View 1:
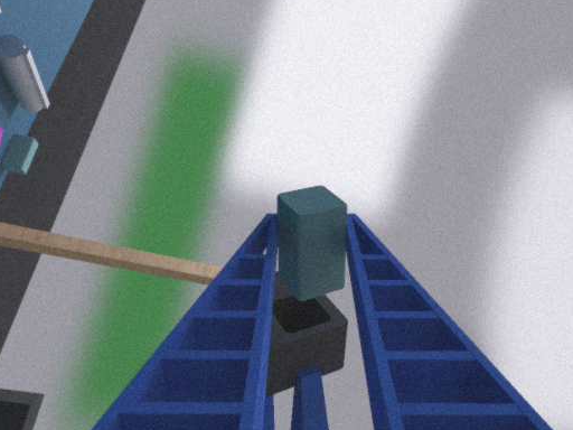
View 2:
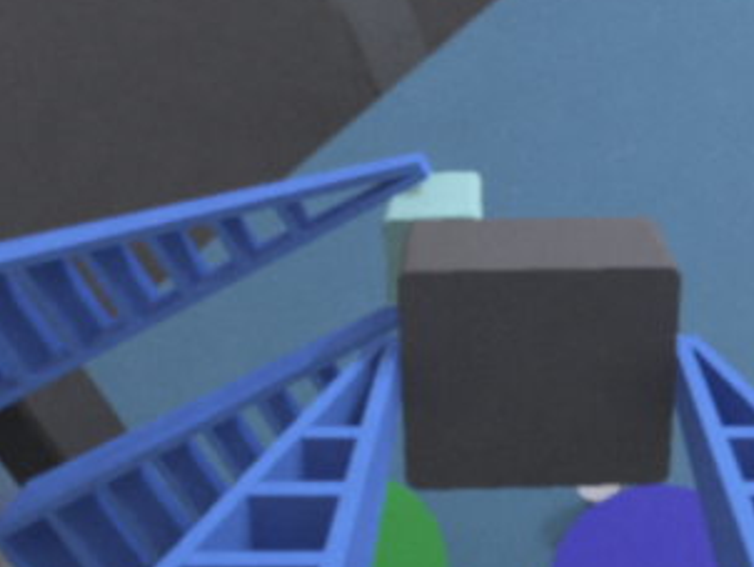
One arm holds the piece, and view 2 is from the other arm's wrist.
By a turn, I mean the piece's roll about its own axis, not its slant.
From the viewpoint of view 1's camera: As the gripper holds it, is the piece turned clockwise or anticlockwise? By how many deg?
Anticlockwise, 26°

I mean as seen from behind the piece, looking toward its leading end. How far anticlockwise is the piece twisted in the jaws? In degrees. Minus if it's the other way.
26

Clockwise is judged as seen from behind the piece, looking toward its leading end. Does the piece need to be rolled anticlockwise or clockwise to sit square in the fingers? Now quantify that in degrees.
Clockwise, 26°
